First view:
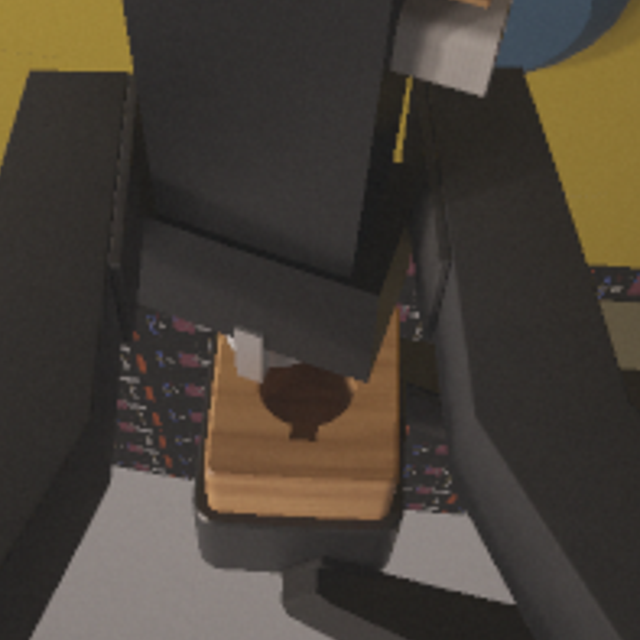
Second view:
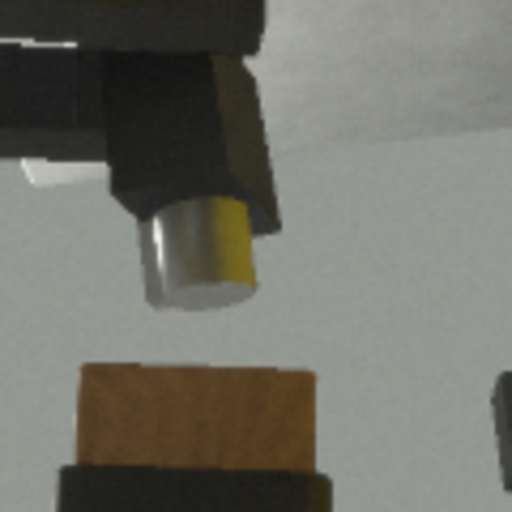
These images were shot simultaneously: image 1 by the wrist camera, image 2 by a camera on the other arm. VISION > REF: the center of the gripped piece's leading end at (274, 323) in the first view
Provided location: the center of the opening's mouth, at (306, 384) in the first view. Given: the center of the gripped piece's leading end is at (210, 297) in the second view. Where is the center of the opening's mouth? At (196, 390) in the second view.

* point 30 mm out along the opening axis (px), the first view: (319, 199)
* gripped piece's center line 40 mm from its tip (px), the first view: (278, 62)
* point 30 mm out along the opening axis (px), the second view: (205, 83)
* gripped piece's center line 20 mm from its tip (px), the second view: (185, 99)
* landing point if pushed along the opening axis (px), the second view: (207, 399)
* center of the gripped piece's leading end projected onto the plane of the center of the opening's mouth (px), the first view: (273, 374)
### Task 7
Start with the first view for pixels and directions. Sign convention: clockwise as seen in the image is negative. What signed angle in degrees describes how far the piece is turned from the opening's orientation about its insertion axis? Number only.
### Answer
-17
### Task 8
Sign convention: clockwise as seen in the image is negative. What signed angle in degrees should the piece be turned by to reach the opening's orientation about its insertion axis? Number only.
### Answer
17
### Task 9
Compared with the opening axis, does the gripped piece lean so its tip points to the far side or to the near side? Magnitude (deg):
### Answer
far side, 8°
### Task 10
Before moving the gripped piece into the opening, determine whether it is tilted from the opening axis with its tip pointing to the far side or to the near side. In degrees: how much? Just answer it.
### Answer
far side, 8°
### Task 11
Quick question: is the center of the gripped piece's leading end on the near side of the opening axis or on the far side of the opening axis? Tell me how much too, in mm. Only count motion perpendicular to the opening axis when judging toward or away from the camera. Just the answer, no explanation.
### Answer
far side, 1.1 mm
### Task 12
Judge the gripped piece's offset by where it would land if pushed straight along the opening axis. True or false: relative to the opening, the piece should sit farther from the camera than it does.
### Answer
False
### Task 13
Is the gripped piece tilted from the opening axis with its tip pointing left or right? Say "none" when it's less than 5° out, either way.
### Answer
none
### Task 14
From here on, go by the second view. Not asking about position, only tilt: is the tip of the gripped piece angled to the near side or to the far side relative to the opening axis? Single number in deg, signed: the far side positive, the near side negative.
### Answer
0
